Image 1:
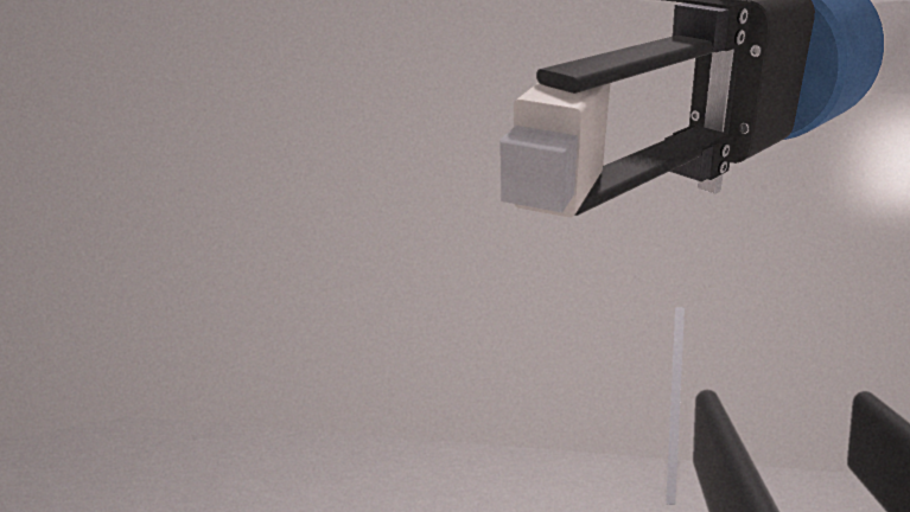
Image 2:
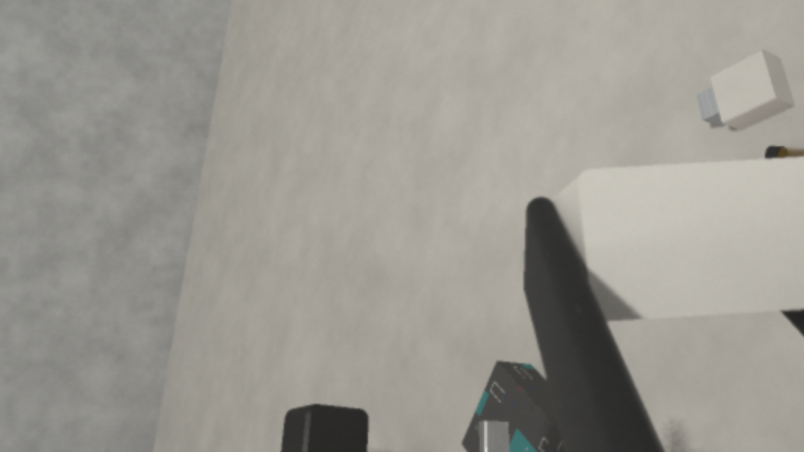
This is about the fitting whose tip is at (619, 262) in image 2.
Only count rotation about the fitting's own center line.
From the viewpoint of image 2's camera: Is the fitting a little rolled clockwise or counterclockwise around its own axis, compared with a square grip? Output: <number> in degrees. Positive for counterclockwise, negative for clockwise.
+3.9
